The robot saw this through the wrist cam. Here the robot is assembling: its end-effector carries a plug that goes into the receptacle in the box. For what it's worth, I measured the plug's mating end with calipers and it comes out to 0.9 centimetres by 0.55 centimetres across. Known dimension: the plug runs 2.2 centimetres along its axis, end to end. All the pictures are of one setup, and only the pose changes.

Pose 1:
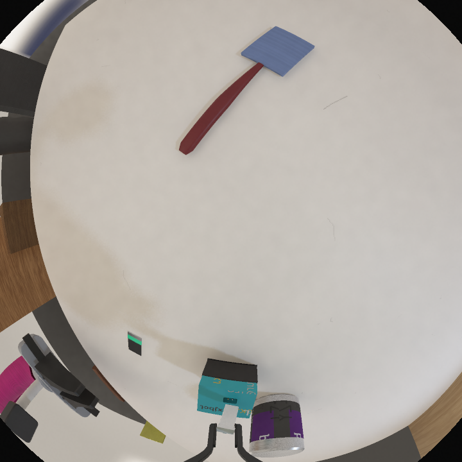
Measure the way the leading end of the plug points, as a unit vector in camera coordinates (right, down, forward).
[0.17, 0.09, 0.98]

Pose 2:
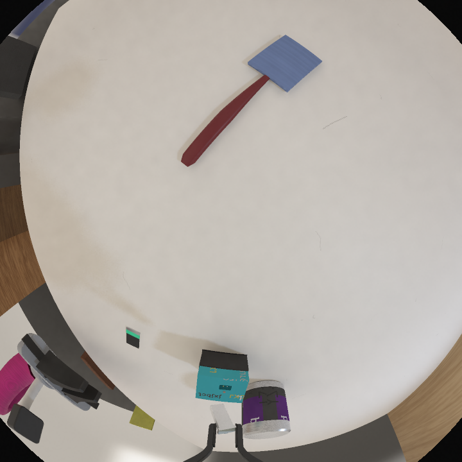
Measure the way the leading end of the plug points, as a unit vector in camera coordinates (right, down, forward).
[-0.33, -0.03, 0.94]

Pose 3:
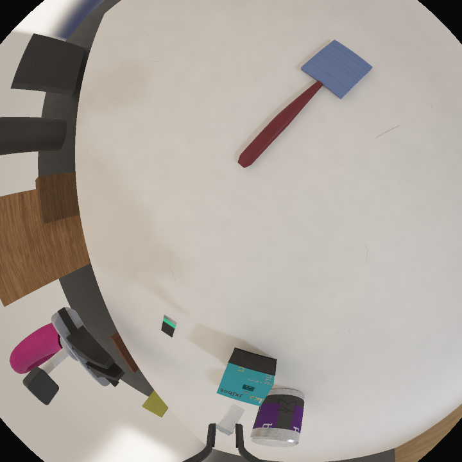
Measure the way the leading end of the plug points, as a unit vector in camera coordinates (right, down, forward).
[0.41, 0.06, 0.91]

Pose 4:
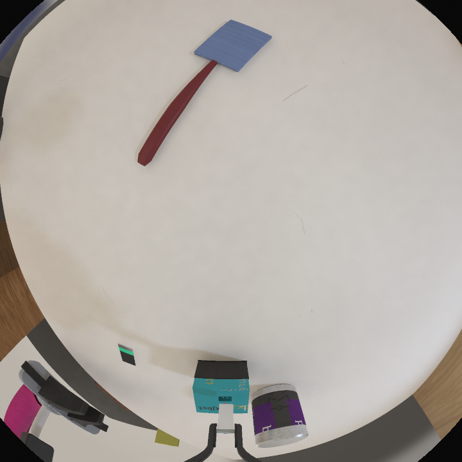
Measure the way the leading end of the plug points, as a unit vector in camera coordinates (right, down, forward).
[0.00, 0.00, 1.00]

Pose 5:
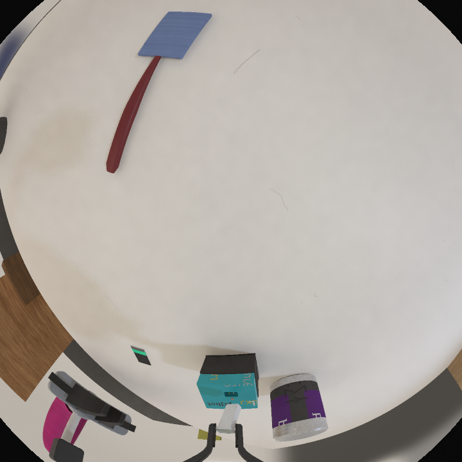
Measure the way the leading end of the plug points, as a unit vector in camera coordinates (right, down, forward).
[0.25, -0.06, 0.97]

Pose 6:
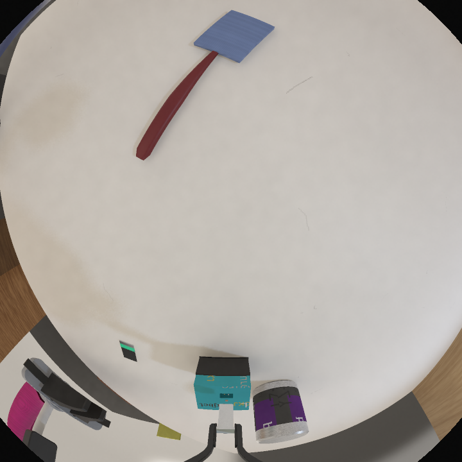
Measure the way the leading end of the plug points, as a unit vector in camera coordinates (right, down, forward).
[0.00, 0.00, 1.00]
